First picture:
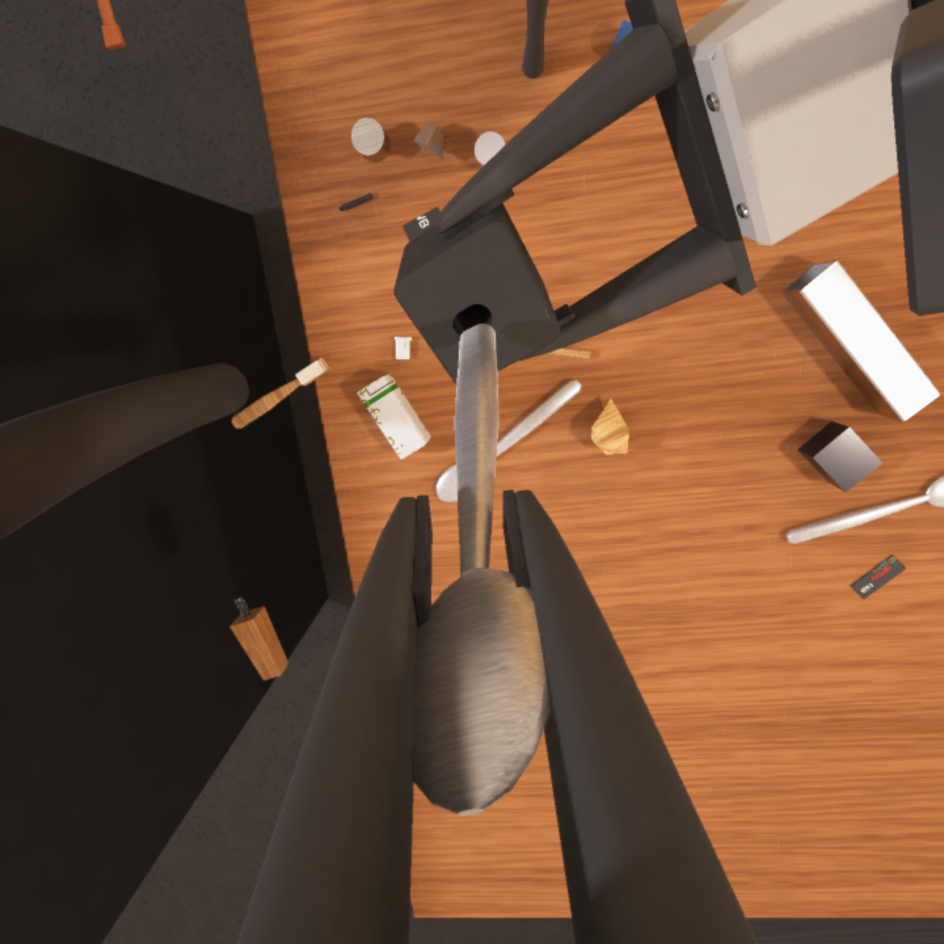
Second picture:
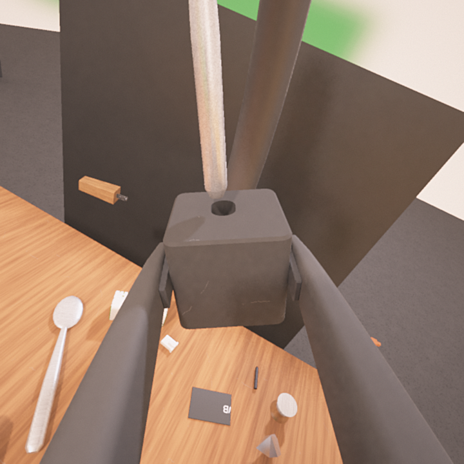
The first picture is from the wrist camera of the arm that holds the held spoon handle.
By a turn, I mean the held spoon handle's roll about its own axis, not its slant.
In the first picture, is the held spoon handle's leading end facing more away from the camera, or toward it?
away
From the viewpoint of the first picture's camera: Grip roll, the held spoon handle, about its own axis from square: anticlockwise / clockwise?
anticlockwise
